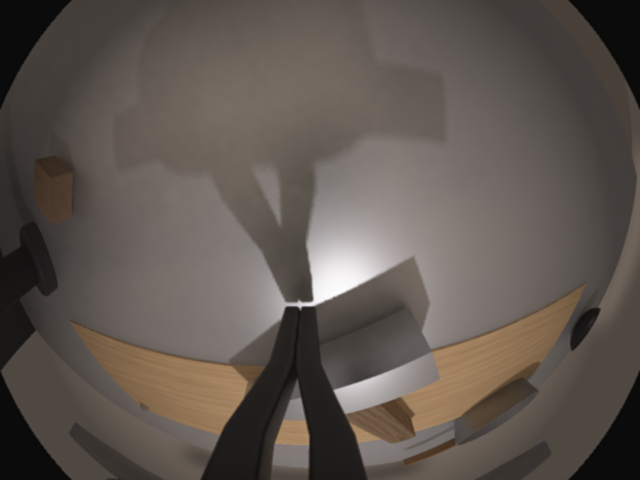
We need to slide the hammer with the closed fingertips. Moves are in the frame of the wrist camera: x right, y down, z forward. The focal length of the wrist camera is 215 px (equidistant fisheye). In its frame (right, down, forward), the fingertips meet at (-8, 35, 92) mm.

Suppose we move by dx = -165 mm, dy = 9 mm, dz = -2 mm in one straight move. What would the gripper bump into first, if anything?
Nothing
